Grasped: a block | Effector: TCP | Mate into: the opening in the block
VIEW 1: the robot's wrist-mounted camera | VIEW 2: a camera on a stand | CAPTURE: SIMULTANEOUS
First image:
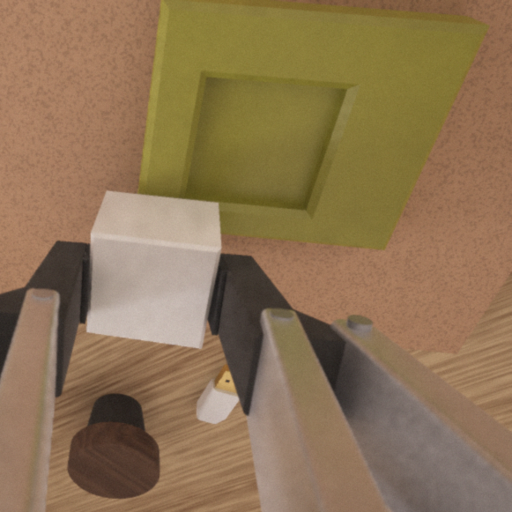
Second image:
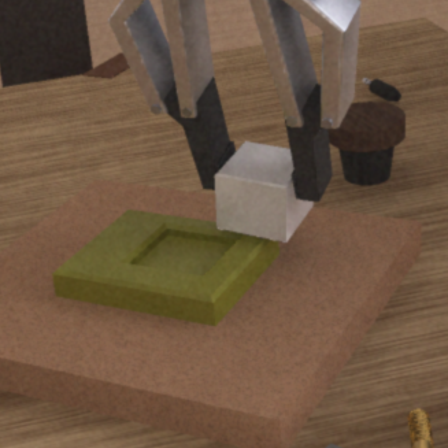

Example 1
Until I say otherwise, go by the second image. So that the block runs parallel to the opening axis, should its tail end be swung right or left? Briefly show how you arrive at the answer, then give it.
Leading end at (265, 218)
20 mm back along its center line: (264, 180)
If it were straight, that would be at (262, 178)
The difference has a component of 1.8 px right
At about 2.25 px/mm, that's 1.8 / 2.25 = 0.8 mm
Its tail end leans asin(0.8 / 20) = 2° that way, so its leading end points left
So: left
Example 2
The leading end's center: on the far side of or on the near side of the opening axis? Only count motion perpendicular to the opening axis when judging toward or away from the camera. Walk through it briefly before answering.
The second image: leading end at (265, 218), opening at (183, 247)
The first image: leading end at (156, 243), opening at (260, 151)
Let g be the gap along the axis, d the offset away from the second image's camera, and s the offset to the right in the second image
s ≈ 37.9 mm
In the second image it looks 9.4 mm out along the axis: 0.89 g + 0.45 d - 0.02 s = 9.4
In the first image it looks 13.8 mm out along the axis: 0.44 g + 0.89 d - 0.07 s = 13.8
Solving: g = 2.8 mm, d = 17.1 mm
So: far side
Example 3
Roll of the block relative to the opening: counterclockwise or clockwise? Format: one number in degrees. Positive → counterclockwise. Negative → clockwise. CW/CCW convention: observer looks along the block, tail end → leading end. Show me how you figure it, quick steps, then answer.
Across its leading end, its midline runs from (233, 212) to (298, 224)
Matched to the opening, that would run from (234, 211) to (297, 225)
So it's rolled about 2° counterclockwise
So: +2
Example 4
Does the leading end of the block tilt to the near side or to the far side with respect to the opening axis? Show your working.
Leading end at (265, 218)
20 mm back along its center line: (264, 180)
If it were straight, that would be at (262, 178)
The difference has a component of 1.8 px to the near side
At about 0.92 px/mm, that's 1.8 / 0.92 = 2.0 mm
Its tail end leans asin(2.0 / 20) = 6° that way, so its leading end points to the far side
So: far side
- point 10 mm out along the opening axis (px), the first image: (267, 166)
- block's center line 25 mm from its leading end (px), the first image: (149, 287)
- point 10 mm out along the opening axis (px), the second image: (181, 227)
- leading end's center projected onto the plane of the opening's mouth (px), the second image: (265, 223)
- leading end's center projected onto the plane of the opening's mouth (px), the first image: (156, 239)
